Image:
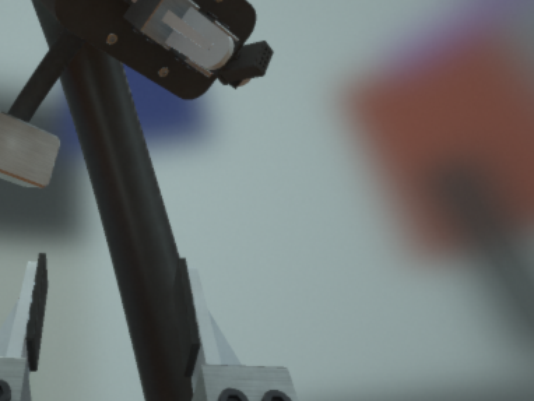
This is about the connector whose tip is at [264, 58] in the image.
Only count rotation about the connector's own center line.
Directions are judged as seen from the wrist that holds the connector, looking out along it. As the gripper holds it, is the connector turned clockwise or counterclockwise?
Counterclockwise
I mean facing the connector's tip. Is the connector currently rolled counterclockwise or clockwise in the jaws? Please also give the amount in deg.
14 degrees clockwise
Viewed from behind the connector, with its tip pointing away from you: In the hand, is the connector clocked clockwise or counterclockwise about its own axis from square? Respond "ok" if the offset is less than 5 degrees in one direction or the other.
Counterclockwise
